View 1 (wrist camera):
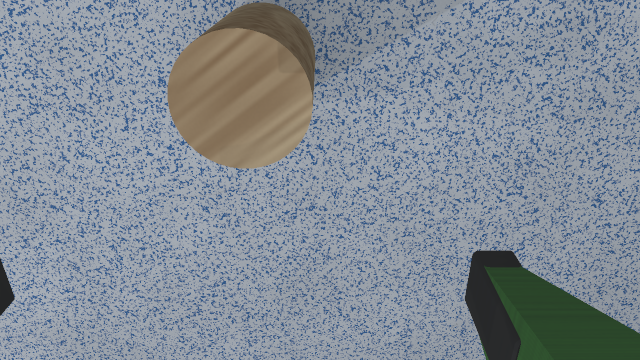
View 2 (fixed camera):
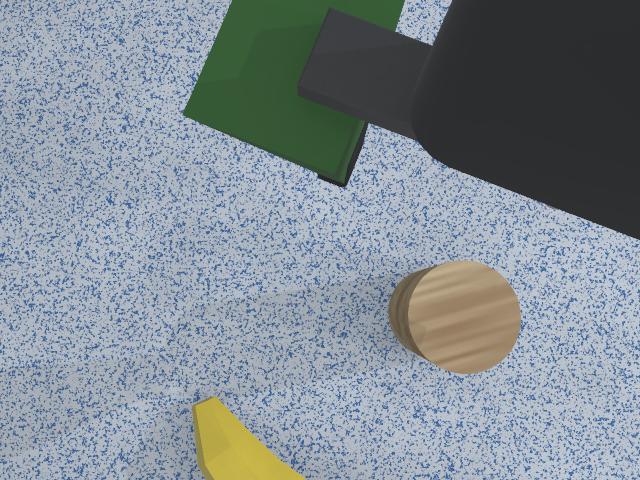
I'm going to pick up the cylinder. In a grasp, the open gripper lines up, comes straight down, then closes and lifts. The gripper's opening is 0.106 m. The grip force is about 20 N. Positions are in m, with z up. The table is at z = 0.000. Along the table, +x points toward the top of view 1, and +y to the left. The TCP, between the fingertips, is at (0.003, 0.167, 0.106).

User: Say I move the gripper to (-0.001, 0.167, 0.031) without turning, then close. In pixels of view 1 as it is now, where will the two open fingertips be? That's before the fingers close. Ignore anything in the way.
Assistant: (128, 155) and (410, 156)

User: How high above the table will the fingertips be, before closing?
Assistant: 0.031 m

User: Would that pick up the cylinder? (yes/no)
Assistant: no
